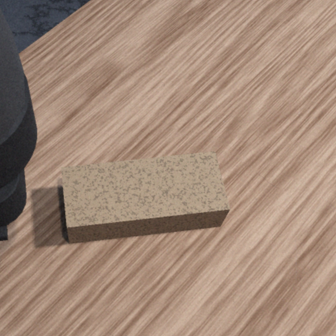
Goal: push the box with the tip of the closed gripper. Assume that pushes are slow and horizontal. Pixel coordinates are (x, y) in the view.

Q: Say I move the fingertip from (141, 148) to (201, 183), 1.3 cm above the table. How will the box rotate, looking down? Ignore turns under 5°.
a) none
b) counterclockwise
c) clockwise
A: c
